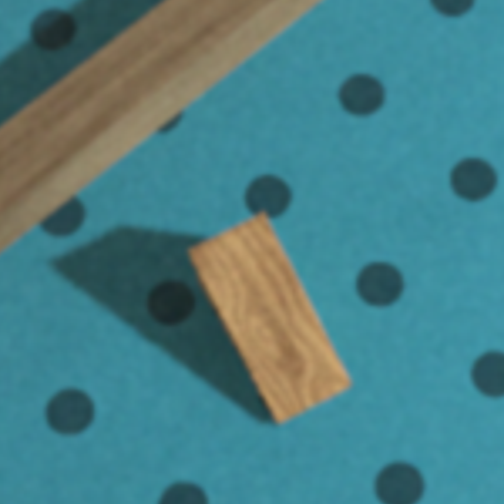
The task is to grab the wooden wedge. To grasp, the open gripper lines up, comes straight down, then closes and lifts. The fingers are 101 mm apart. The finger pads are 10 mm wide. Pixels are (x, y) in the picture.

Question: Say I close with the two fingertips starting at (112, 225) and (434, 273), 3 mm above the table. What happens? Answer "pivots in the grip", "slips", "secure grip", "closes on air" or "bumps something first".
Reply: slips
